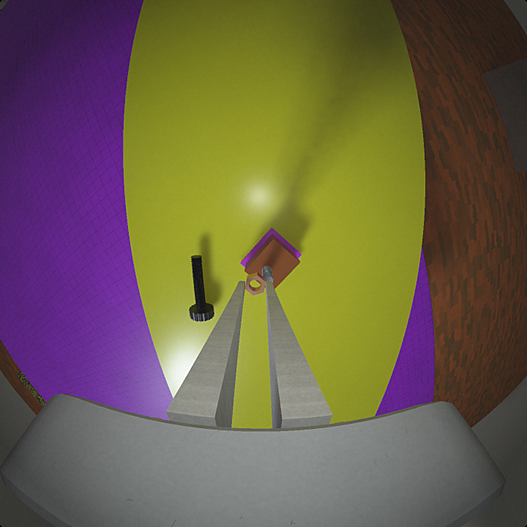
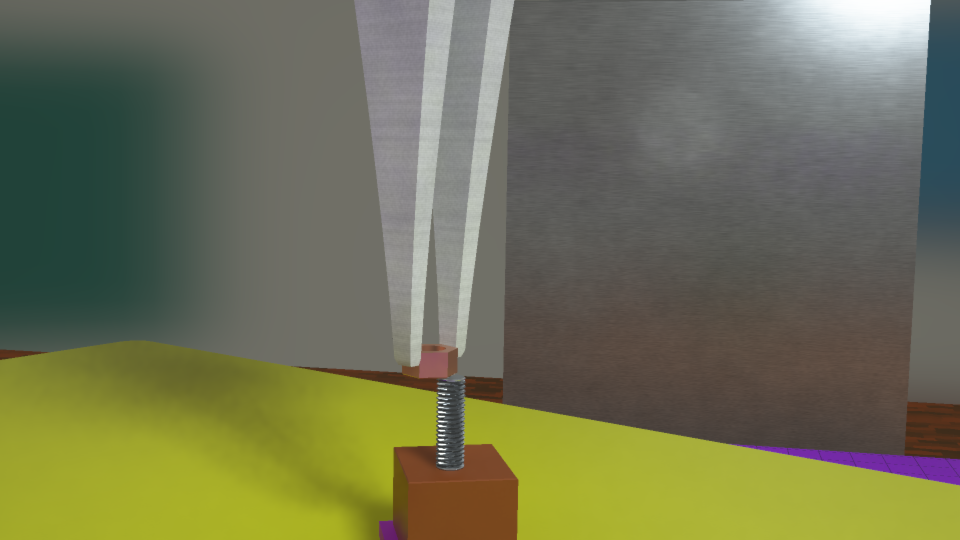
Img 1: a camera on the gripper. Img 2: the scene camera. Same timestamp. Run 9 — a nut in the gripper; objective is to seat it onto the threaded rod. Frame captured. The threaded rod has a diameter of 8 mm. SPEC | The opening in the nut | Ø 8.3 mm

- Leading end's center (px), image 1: (255, 281)
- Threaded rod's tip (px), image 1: (267, 281)
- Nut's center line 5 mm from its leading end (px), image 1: (255, 284)
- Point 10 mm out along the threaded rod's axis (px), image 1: (268, 286)
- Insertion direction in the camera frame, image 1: [-0.02, -0.29, 0.96]
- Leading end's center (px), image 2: (429, 373)
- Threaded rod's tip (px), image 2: (451, 376)
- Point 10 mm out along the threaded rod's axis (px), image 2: (451, 340)
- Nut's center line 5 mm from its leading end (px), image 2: (430, 355)
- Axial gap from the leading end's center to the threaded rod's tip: 2 mm
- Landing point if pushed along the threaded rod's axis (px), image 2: (429, 381)
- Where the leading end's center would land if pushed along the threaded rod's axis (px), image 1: (255, 280)
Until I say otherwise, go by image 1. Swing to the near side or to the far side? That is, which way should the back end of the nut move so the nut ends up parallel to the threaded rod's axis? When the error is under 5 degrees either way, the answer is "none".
none
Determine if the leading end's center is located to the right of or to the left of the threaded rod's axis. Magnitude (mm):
Left, 9 mm
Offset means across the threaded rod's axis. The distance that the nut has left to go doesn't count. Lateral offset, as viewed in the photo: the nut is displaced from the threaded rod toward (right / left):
Left
